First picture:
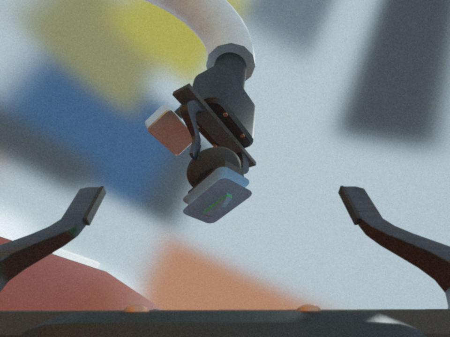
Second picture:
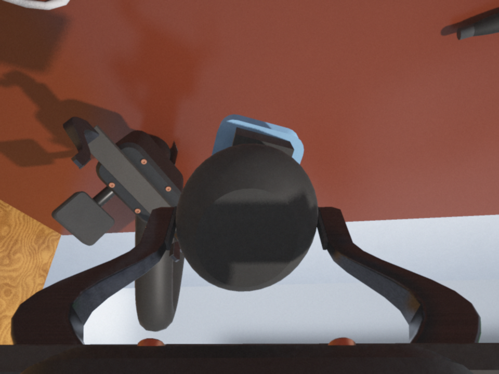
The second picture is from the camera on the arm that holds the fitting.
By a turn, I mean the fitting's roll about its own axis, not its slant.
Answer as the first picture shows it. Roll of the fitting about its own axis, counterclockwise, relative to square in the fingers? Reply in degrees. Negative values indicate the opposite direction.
+15
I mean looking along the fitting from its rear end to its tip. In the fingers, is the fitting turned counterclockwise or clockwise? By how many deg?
Clockwise, 15°
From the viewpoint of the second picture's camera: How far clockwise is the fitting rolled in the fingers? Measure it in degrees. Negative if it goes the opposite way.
+15
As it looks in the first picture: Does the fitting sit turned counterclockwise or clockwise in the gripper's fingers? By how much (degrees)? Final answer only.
Counterclockwise, 15°
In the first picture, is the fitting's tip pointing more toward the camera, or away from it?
Toward
